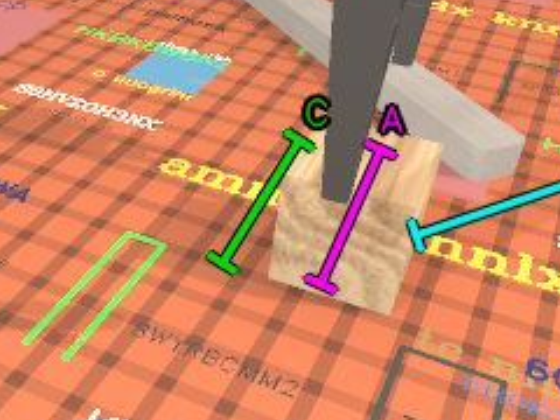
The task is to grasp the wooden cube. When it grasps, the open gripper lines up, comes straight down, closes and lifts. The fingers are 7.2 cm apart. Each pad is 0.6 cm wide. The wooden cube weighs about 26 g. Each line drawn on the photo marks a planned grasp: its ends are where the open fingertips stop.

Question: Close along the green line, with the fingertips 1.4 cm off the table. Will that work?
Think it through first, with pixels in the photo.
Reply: Open fingertips: (222, 263) and (299, 140)
Way in: clear.
Between the pads: nothing. They close 0.6 cm to the side of it.
Answer: No
